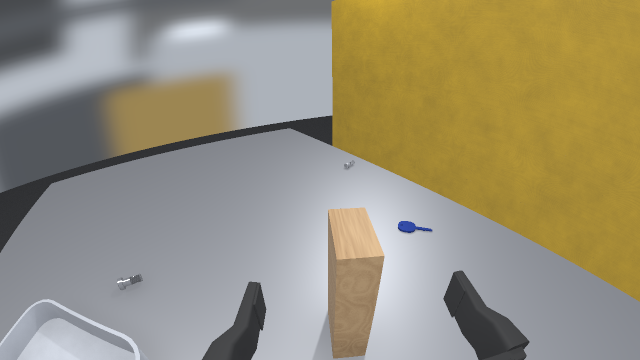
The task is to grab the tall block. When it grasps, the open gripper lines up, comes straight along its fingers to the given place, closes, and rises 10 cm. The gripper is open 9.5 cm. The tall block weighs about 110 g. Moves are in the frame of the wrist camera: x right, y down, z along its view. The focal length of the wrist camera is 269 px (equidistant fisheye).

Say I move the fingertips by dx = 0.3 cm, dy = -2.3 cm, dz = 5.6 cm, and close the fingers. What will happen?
It's held firmly, and lifts cleanly.
